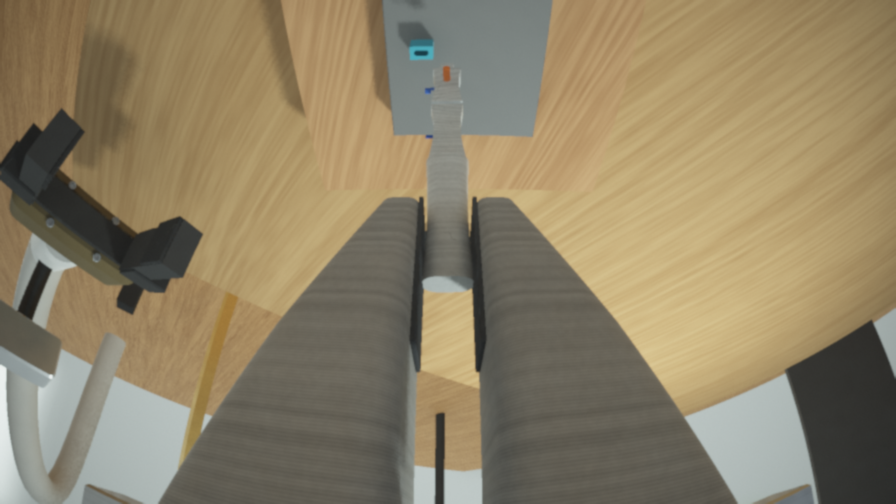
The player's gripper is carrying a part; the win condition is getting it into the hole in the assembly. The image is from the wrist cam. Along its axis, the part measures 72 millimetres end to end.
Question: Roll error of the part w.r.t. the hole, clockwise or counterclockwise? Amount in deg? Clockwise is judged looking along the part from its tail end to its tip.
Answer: Counterclockwise, 1°
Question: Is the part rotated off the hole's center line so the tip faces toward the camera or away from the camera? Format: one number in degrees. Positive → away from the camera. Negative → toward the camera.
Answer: -7
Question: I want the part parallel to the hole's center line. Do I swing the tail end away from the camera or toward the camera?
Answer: Toward
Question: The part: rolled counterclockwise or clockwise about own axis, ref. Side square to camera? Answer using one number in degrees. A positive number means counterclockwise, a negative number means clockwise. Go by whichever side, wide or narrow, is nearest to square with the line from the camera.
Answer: 1
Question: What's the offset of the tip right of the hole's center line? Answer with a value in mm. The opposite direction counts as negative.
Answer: 8
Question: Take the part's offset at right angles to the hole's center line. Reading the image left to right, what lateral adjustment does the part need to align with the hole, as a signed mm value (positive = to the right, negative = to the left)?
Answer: -8 mm
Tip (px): (446, 65)
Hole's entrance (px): (421, 53)
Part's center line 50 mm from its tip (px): (447, 187)
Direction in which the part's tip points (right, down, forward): [0.00, -0.84, 0.54]
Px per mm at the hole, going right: 3.2
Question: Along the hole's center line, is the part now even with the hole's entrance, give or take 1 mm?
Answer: No
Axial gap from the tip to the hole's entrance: 9 mm
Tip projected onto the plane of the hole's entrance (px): (446, 54)
